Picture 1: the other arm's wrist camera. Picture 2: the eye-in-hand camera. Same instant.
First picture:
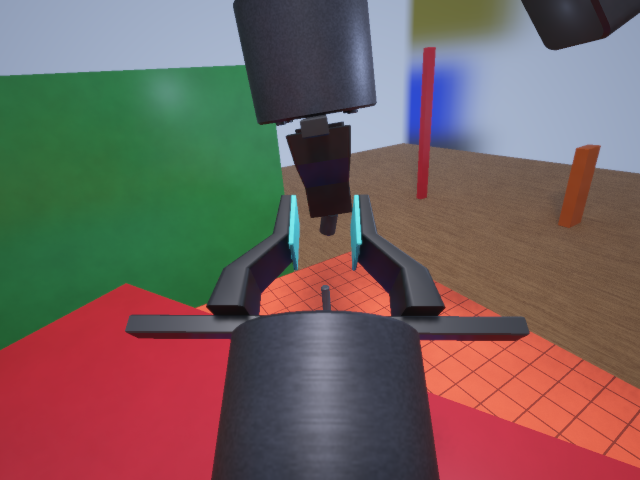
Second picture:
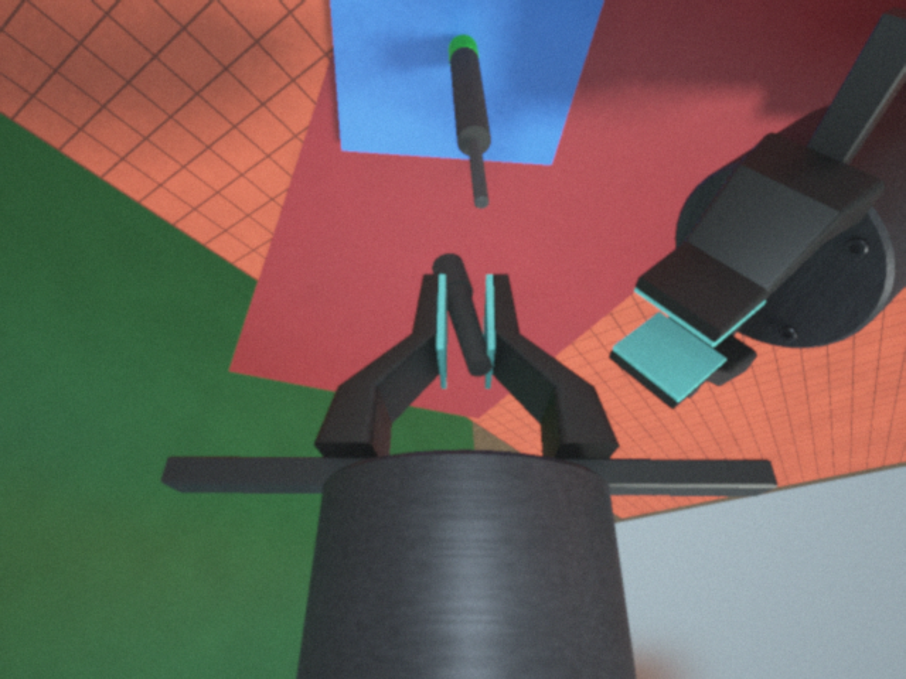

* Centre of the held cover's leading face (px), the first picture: (327, 231)
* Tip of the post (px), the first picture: (325, 286)
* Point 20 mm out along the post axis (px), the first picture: (322, 256)
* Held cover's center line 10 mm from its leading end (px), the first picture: (329, 217)
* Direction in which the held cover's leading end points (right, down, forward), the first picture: [-0.12, 0.84, 0.54]
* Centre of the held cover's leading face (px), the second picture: (447, 265)
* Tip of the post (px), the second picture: (481, 204)
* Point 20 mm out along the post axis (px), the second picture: (487, 248)
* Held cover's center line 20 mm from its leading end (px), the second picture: (461, 310)
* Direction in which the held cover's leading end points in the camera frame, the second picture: [-0.20, -0.68, 0.71]
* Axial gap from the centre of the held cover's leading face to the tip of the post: 29.6 mm
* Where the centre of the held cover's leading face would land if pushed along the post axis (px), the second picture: (443, 197)
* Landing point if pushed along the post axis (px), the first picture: (330, 275)
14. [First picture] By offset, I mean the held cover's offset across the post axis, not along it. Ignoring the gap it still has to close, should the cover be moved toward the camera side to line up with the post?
Yes
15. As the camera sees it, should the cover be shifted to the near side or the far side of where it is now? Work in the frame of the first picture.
the near side
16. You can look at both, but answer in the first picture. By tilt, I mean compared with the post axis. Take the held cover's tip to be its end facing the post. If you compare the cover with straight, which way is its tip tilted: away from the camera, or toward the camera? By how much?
Away from the camera, 9 degrees
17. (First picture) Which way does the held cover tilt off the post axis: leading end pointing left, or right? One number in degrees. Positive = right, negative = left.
-11
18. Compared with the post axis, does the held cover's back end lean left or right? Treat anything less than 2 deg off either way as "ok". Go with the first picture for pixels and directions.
Right
